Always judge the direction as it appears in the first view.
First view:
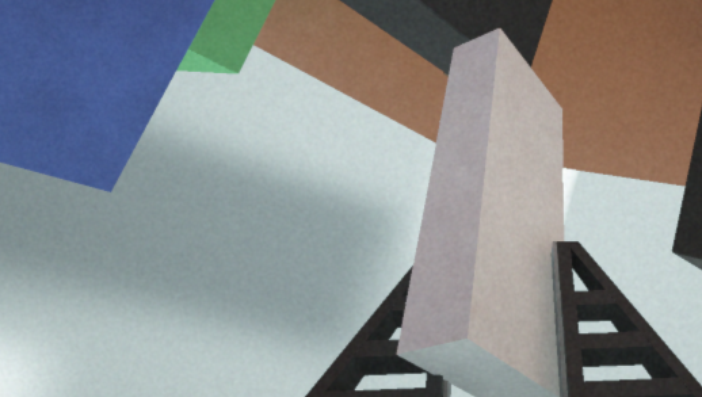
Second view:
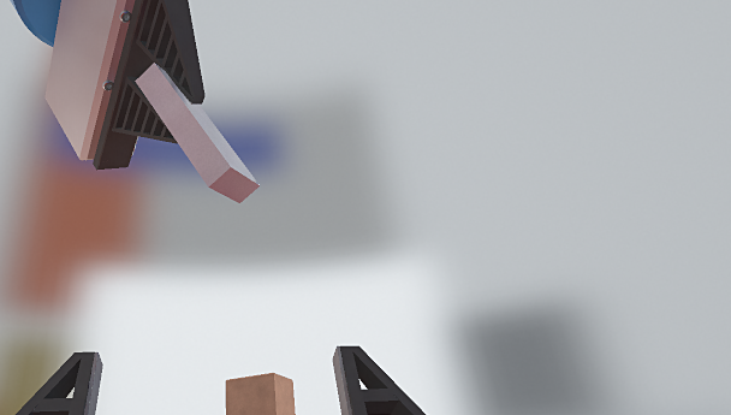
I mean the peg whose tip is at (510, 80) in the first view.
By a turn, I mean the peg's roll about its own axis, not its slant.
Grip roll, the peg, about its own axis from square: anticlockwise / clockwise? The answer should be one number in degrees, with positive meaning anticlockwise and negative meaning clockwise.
32

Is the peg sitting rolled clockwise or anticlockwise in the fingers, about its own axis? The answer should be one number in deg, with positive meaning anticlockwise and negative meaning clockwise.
32
